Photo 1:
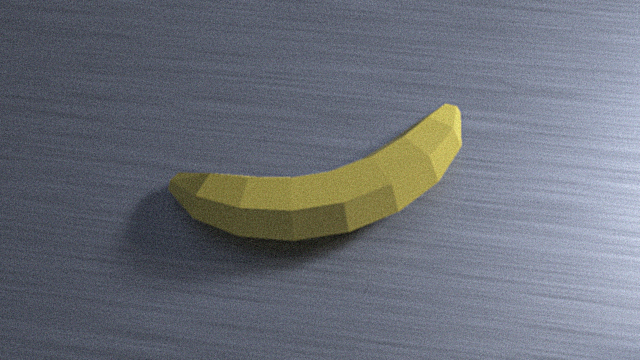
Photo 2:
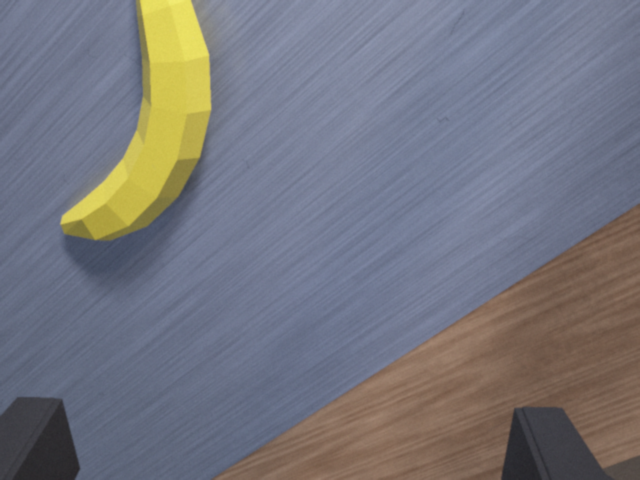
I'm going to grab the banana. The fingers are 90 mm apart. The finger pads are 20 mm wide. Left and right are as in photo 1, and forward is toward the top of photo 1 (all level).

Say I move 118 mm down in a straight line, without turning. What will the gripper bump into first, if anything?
Nothing
